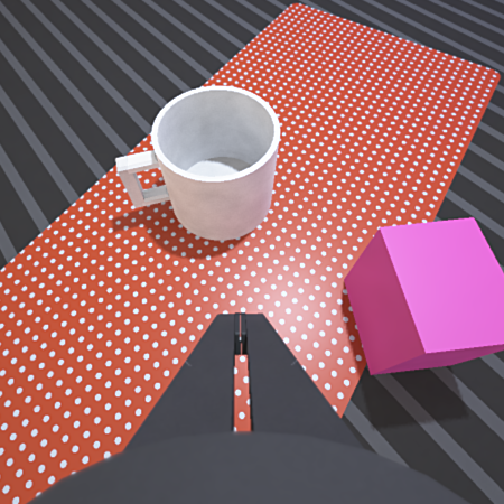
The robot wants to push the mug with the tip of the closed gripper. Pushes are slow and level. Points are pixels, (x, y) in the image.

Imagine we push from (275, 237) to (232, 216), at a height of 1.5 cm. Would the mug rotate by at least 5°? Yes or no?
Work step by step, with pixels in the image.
In the image, it goes mostly left.
The center of mass is at (212, 173). Projected to the push's height, it's at (214, 187).
The push's line passes below the center of mass.
Pushing left, below the center of mass, turns it clockwise.
Answer: Yes
